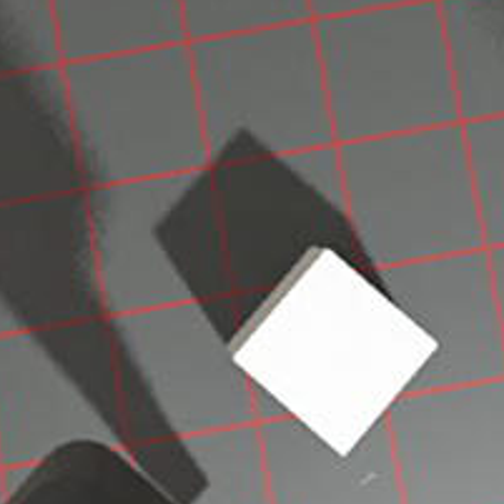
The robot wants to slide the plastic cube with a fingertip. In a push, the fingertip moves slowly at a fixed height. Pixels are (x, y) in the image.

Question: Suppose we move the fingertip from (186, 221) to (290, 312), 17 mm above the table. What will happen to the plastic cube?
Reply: It slides along with almost no turn.
